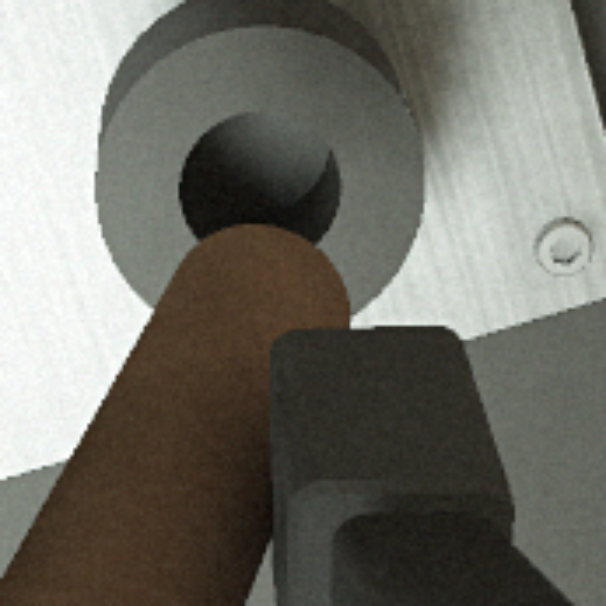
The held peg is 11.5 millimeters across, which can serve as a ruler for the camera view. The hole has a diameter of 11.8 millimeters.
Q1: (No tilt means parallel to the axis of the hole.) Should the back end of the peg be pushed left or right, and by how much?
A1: Right, 13°
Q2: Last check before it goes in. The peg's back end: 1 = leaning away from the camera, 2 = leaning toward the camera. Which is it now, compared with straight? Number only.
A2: 1
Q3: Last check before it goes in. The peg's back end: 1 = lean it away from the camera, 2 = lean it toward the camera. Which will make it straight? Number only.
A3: 2
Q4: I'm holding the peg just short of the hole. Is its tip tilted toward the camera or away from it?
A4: Toward the camera.
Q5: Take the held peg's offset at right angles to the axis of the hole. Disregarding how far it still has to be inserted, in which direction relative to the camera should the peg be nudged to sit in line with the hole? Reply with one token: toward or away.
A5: away
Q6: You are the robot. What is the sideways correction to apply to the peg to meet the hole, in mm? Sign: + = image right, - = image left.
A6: +0.8 mm
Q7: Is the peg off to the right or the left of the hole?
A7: It's off to the left.
